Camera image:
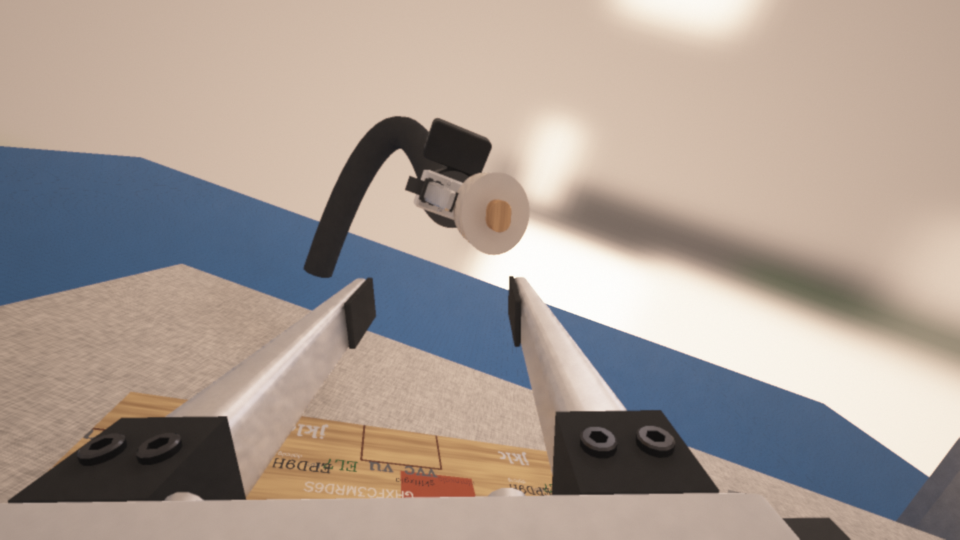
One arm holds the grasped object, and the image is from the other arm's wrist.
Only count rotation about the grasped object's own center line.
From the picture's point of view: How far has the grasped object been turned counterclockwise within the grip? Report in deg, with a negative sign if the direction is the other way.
17.8
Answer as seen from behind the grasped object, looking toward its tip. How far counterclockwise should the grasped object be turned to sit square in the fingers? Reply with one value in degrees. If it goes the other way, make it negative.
17.8
